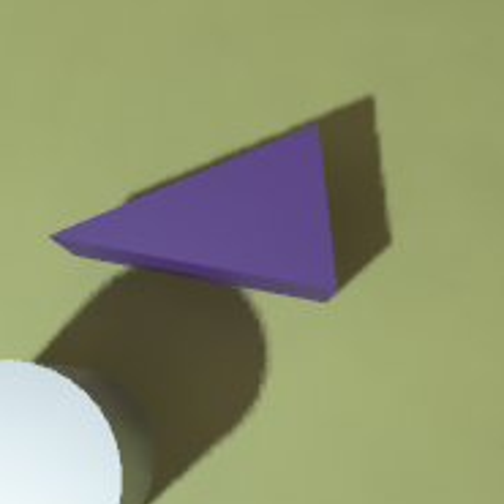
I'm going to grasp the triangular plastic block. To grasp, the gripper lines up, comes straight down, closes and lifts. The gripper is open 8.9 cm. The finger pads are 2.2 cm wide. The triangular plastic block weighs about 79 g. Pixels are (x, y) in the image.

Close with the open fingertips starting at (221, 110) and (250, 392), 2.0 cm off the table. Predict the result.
It's held firmly, and lifts cleanly.
